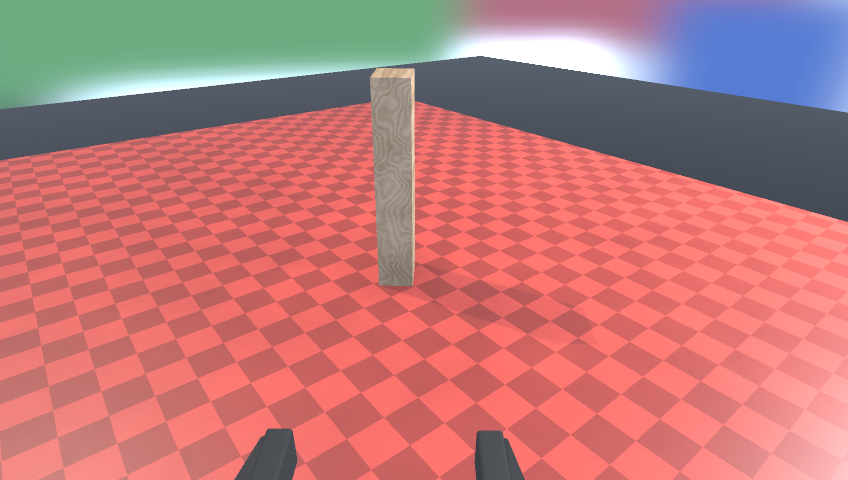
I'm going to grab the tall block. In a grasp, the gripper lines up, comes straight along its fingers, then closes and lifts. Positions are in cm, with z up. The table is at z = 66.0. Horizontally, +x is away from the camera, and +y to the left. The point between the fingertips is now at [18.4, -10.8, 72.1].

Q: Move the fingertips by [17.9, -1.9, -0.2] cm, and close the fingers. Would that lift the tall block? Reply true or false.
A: false

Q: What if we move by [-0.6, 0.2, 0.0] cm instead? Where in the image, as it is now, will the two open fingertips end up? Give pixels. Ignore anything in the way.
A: [281, 463] and [469, 465]

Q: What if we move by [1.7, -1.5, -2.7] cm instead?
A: [368, 460] and [515, 462]
